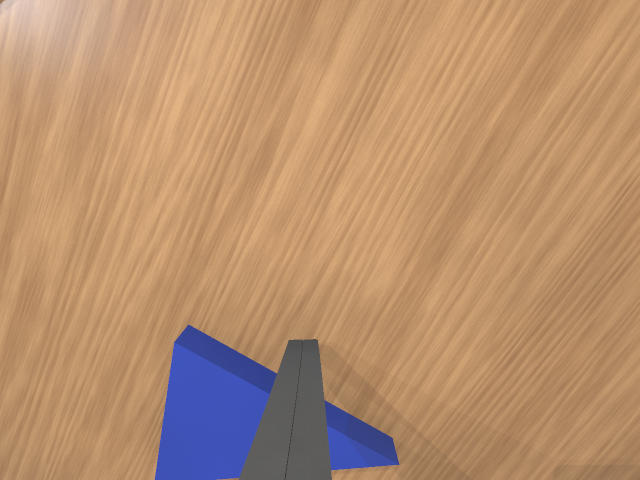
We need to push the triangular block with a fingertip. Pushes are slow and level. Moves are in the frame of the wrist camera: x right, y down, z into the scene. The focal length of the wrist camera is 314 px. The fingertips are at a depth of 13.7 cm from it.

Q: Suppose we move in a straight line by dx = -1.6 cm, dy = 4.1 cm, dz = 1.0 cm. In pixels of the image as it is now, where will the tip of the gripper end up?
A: (271, 423)

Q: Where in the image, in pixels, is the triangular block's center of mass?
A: (247, 421)

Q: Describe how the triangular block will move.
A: It slides, and turns clockwise by about 15° (seen from above).
